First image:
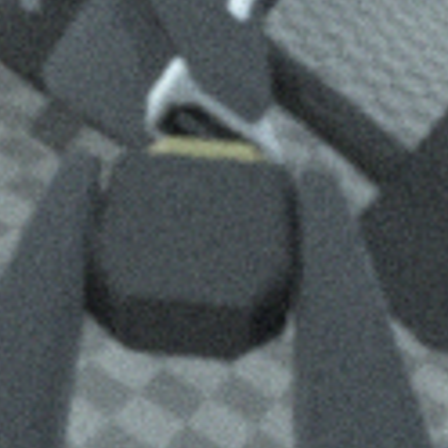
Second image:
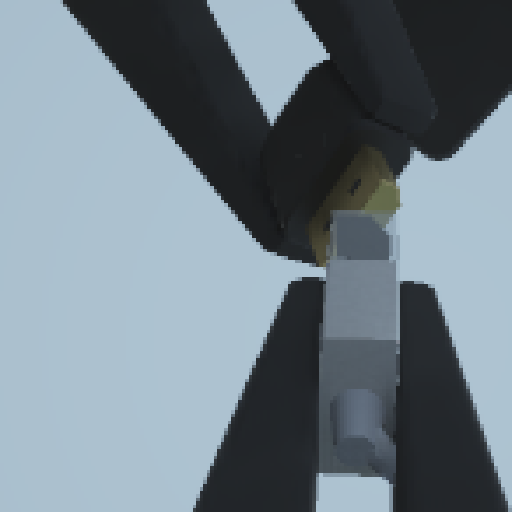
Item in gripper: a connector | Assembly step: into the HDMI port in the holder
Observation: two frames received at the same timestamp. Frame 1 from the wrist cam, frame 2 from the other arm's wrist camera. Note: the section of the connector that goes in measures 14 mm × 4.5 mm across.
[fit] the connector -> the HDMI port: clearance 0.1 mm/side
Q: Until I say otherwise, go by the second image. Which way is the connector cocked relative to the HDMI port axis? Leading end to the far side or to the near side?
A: Far side
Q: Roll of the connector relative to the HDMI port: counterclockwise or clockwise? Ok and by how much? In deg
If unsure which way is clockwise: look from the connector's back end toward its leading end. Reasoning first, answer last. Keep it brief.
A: Across its leading end, its midline runs from (334, 273) to (396, 186)
Matched to the HDMI port, that would run from (362, 276) to (367, 182)
So it's rolled about 32° counterclockwise
So: Counterclockwise, 32°
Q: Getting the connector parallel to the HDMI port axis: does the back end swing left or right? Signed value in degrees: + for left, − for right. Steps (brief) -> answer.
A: Leading end at (364, 230)
30 mm back along its center line: (314, 115)
If it were straight, that would be at (368, 128)
The difference has a component of 54.3 px left
At about 6.94 px/mm, that's 54.3 / 6.94 = 7.8 mm
Its back end leans asin(7.8 / 30) = 15° that way, so its leading end points right
So: -15
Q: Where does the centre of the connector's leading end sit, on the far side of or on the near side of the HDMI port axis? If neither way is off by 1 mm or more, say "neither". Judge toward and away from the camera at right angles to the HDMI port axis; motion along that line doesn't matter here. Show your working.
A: Leading end at (364, 230), HDMI port at (362, 276)
Gap along the axis ≈ 13.1 mm
Pushed straight in, it lands at (362, 288)
Its miss has a component of 11.7 px to the far side
Scale that way ≈ 7.5 px/mm
Offset = 11.7 / 7.5 = 1.6 mm
So: Far side
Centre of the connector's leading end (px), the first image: (208, 158)
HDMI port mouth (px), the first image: (215, 143)
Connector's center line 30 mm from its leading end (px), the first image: (185, 305)
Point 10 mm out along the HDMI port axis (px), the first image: (217, 160)
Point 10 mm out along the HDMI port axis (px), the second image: (364, 232)
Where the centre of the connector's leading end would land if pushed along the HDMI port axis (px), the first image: (205, 136)
